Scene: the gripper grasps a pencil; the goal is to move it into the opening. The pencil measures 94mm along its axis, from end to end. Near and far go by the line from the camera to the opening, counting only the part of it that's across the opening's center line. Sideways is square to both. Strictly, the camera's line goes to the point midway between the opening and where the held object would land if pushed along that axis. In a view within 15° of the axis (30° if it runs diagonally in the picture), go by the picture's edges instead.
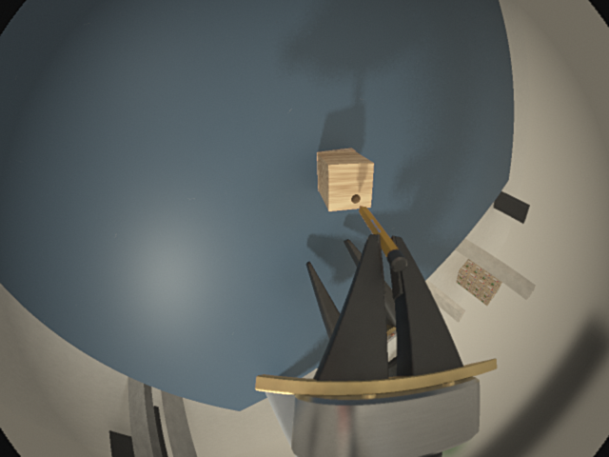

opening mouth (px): (355, 199)
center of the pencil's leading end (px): (359, 205)
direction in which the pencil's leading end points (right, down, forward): [0.02, -0.38, 0.92]
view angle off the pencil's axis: 20°
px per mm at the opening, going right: 1.2
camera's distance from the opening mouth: 19.6 cm
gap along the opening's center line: 11.3 mm
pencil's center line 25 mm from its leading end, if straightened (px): (371, 220)
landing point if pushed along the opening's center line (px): (355, 200)
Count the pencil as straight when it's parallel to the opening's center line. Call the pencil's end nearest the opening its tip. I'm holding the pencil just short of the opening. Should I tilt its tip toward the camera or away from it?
Toward the camera.
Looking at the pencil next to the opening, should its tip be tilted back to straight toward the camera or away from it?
Its tip should be tilted back toward the camera.
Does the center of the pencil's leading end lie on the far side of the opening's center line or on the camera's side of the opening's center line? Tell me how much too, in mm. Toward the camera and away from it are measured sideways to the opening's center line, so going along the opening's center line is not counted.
0.9 mm to the far side
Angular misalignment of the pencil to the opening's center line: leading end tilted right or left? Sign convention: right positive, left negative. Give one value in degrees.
+1
